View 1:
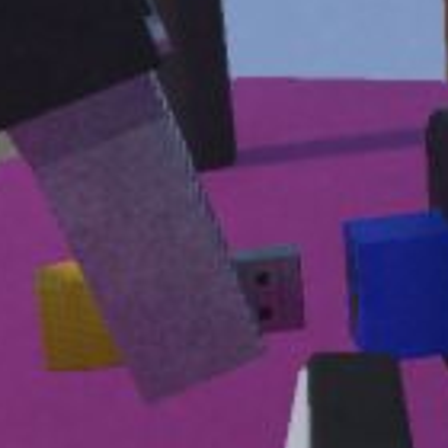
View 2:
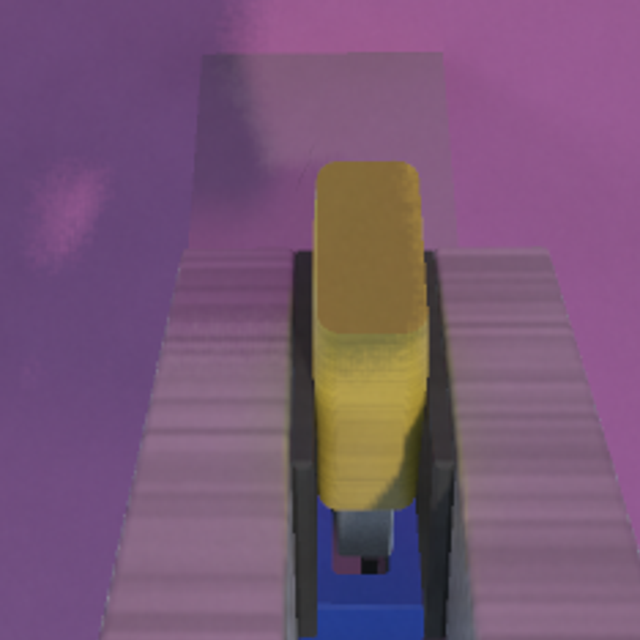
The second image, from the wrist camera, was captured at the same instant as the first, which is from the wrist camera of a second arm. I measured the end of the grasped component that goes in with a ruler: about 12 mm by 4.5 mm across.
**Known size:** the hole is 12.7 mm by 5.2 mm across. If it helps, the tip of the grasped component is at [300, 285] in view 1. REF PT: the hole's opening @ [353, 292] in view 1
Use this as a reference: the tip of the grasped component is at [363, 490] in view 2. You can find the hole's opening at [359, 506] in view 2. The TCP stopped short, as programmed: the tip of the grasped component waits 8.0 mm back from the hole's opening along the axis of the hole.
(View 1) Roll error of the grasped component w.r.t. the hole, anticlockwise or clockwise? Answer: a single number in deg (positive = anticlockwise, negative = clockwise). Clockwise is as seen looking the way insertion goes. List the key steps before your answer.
Across its leading end, its midline runs from [297, 247] to [303, 323]
Matched to the hole, that would run from [297, 247] to [303, 323]
So it's rolled about 0°
Answer: 0
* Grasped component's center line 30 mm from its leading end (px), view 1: [94, 313]
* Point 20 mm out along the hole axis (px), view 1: [220, 310]
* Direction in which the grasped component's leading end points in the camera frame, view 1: [0.98, -0.11, 0.15]
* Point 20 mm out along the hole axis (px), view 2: [362, 400]
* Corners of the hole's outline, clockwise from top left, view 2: [331, 443], [385, 443], [390, 574], [332, 574]
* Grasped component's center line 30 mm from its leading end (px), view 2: [368, 302]
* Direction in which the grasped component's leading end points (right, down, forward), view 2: [0.04, 0.66, 0.75]
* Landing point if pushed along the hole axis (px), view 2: [362, 529]
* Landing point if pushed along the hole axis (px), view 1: [352, 278]
